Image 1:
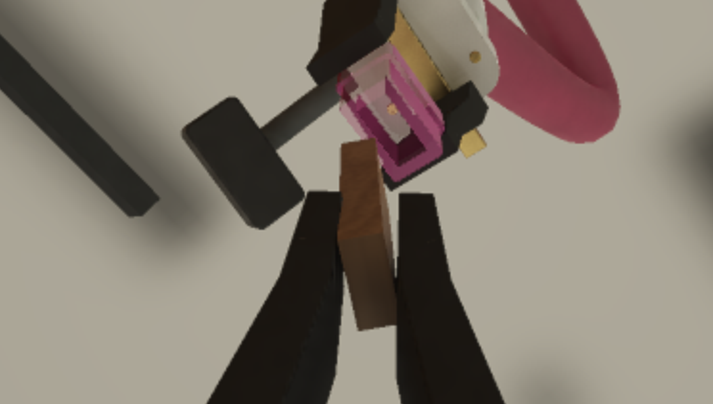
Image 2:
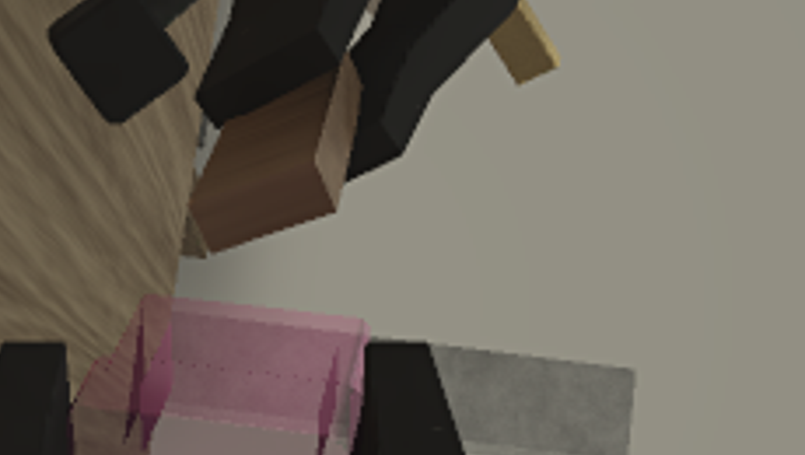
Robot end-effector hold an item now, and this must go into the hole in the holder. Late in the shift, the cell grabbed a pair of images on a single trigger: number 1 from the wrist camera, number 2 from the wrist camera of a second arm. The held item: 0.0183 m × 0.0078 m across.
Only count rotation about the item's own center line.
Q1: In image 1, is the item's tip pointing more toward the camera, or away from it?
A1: Away
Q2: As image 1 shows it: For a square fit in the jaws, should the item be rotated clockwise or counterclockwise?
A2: Clockwise
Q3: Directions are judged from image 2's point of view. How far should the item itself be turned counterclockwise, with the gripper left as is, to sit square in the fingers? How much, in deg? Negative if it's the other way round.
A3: 10.9
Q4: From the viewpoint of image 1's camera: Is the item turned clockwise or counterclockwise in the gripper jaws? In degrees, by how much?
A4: 10.9° counterclockwise
